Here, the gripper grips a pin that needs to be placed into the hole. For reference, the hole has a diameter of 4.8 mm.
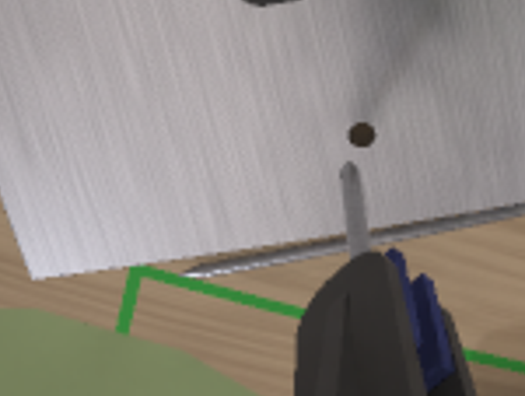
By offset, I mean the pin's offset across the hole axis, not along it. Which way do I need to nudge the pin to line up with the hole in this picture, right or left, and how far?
Right, 2 mm
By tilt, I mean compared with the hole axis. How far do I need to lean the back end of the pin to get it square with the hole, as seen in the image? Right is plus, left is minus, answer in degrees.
-4°
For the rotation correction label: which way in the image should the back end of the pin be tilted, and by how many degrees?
Left, 4°
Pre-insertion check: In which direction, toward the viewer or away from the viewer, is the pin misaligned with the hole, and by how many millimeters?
Away from the viewer, 2 mm
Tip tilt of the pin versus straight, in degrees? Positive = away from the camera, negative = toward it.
+4°
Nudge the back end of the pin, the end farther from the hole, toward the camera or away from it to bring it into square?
Away from it
